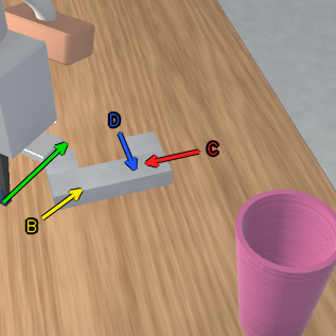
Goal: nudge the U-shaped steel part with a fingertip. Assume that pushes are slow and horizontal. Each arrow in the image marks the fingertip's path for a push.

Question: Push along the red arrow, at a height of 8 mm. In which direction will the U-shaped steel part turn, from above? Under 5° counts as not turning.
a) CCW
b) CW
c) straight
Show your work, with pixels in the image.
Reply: The push goes from [197, 151] to [147, 162].
In the image, it goes mostly left.
The center of mass is at [108, 172].
The push's line passes through the center of mass.
Pushing left, through the center of mass, slides it with almost no turn.
Answer: c
